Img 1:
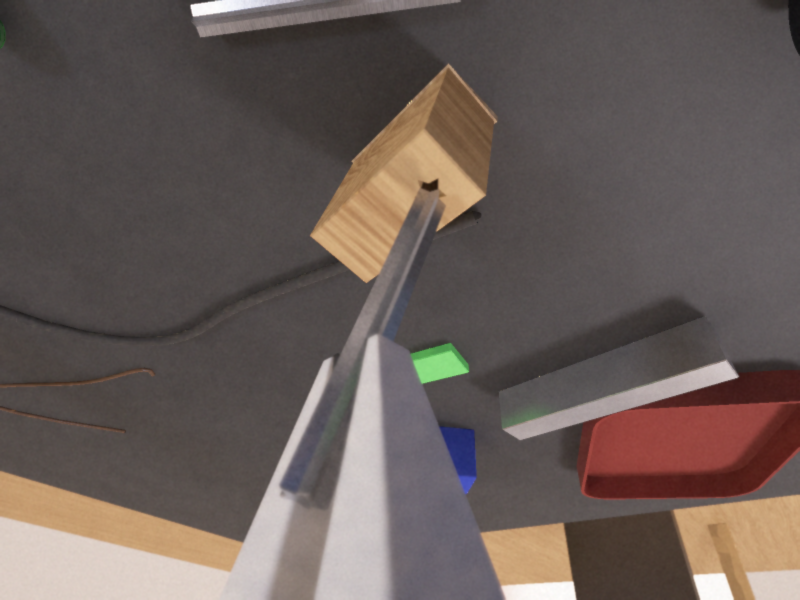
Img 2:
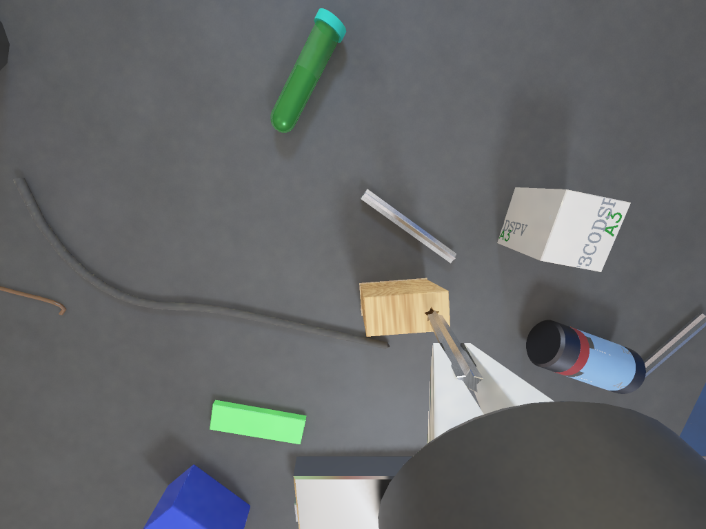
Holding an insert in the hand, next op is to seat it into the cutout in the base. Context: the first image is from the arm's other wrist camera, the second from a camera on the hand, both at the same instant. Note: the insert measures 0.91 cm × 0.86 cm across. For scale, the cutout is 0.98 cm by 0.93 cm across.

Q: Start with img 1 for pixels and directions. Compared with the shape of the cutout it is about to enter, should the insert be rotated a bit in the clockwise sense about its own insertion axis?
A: No

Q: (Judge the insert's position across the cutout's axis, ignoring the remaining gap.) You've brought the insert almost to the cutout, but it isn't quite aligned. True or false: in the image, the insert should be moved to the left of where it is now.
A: True

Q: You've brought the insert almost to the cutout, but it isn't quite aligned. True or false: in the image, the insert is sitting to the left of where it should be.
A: False

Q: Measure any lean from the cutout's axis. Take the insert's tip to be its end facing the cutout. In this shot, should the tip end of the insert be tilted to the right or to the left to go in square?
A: It should be tilted to the left.

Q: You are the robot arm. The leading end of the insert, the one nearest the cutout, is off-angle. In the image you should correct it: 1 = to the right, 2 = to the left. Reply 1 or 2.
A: 2

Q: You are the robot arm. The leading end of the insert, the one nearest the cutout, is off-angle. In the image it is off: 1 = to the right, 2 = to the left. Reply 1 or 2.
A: 1

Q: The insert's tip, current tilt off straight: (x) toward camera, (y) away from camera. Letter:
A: x

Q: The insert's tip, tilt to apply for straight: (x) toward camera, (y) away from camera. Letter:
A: y
